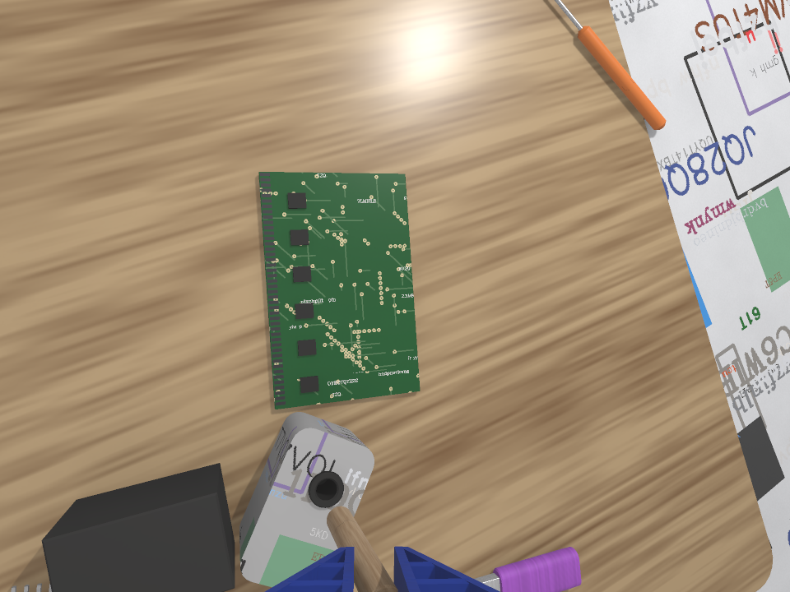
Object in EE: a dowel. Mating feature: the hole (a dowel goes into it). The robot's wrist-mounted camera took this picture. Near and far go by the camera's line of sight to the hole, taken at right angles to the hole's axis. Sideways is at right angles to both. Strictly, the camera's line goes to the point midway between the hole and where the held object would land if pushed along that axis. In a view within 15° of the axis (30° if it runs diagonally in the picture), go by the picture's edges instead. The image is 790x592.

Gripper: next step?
Move the dowel 1 mm right and 6 mm farther from the camera. Then guide it straight in.
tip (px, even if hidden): (338, 518)
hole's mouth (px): (326, 490)
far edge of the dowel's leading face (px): (343, 528)
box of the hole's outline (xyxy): [316, 479, 337, 501]
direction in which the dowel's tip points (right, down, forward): [-0.32, 0.01, 0.95]
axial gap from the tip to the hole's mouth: 36 mm
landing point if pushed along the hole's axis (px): (317, 476)
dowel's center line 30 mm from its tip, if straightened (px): (368, 576)
